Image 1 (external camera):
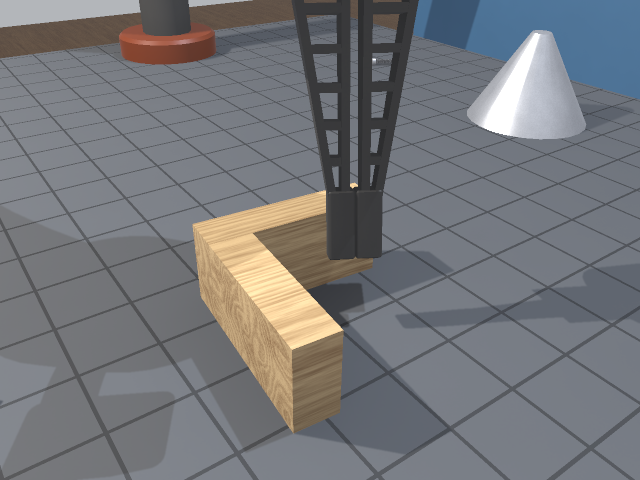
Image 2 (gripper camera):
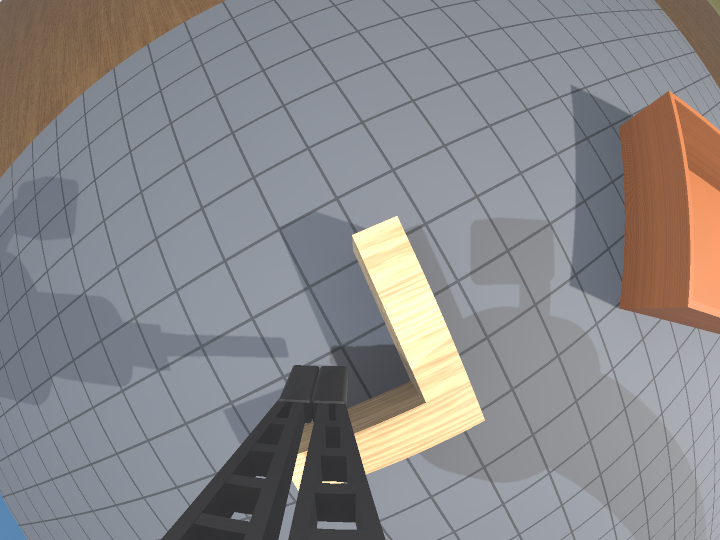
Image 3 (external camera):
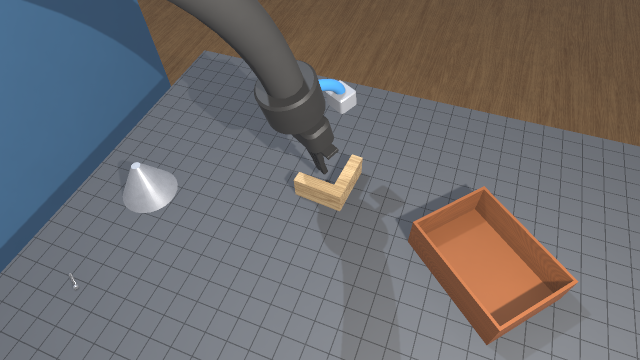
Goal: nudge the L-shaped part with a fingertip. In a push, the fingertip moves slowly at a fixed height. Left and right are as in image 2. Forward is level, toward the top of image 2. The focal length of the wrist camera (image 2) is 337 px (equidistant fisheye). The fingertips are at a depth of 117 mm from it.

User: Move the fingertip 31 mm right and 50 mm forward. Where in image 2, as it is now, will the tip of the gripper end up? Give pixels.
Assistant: [404, 238]

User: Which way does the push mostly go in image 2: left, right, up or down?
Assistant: up

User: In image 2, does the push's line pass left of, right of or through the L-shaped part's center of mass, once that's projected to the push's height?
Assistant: Left of it

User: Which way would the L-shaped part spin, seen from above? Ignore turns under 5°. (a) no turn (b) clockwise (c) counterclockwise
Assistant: b

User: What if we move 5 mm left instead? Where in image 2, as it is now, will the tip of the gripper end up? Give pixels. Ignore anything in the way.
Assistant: [305, 375]

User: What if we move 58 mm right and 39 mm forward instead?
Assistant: [477, 269]
